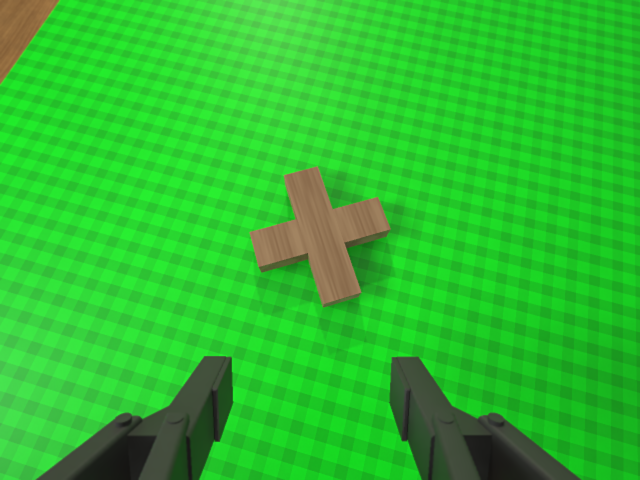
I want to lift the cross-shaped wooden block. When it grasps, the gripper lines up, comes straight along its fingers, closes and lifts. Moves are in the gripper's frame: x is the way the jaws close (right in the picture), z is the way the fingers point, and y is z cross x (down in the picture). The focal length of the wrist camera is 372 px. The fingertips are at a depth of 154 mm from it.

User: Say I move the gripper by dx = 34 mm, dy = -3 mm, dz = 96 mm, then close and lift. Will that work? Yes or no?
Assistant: No
